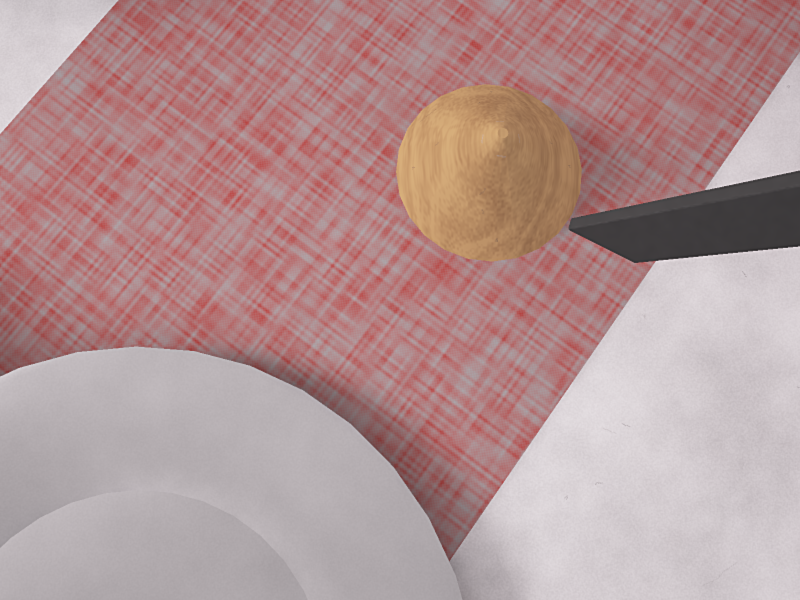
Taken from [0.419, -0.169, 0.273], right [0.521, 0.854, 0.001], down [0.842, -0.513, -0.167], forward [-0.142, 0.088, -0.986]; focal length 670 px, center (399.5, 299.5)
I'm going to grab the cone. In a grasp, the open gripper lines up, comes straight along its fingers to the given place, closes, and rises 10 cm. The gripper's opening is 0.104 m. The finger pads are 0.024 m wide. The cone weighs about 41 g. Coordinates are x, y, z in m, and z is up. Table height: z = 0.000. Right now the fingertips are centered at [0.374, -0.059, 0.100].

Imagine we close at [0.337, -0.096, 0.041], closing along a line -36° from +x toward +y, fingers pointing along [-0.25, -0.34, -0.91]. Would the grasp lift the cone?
No
